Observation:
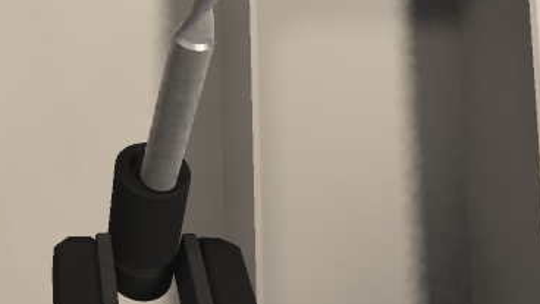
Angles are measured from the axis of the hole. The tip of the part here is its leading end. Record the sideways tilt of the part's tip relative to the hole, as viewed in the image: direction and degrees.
Left, 4°

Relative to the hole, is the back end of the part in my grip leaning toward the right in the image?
Yes

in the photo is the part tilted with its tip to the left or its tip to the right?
left

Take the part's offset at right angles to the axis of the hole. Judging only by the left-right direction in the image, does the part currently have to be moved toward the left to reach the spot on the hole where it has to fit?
Yes

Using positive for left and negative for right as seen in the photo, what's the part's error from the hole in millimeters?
-0.9 mm

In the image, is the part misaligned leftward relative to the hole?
No

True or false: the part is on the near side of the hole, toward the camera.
True

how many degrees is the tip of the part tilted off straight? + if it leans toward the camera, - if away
-3°

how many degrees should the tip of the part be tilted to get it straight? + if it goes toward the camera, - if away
+3°
